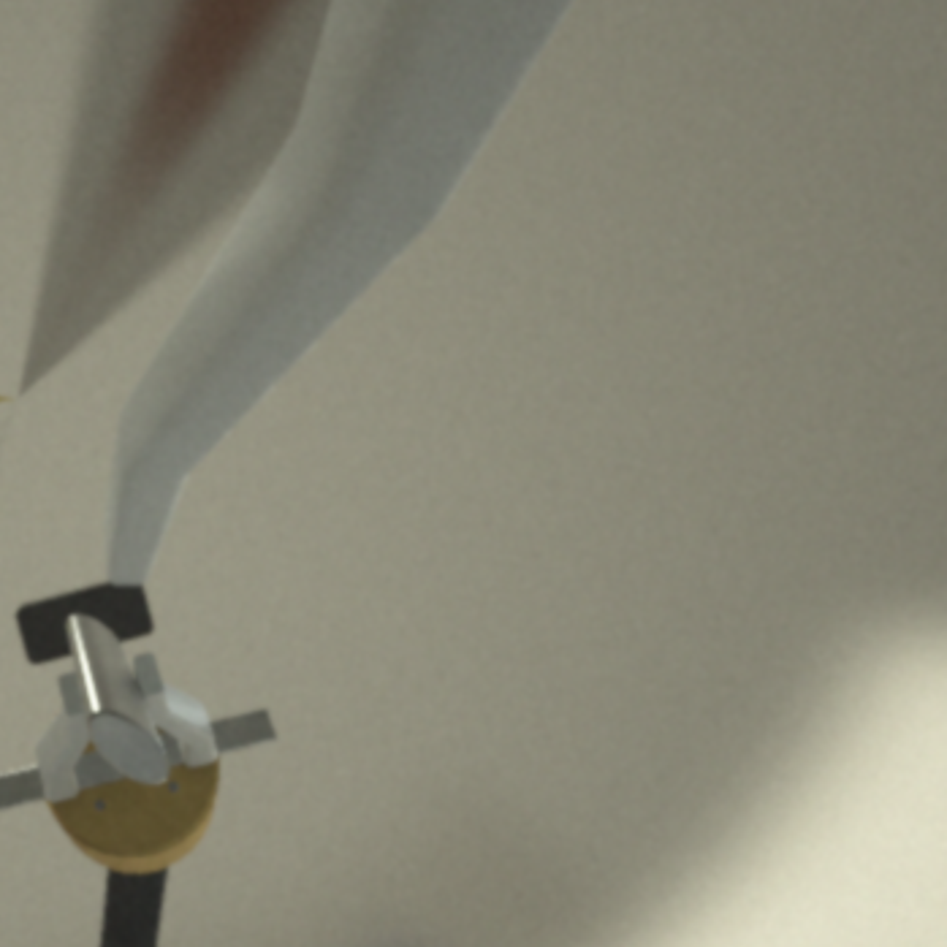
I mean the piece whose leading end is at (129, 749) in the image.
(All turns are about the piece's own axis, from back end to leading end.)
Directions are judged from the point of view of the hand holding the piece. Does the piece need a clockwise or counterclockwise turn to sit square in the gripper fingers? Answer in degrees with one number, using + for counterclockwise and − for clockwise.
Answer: 31

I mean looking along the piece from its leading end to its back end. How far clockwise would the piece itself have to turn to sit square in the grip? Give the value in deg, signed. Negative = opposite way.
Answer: 31
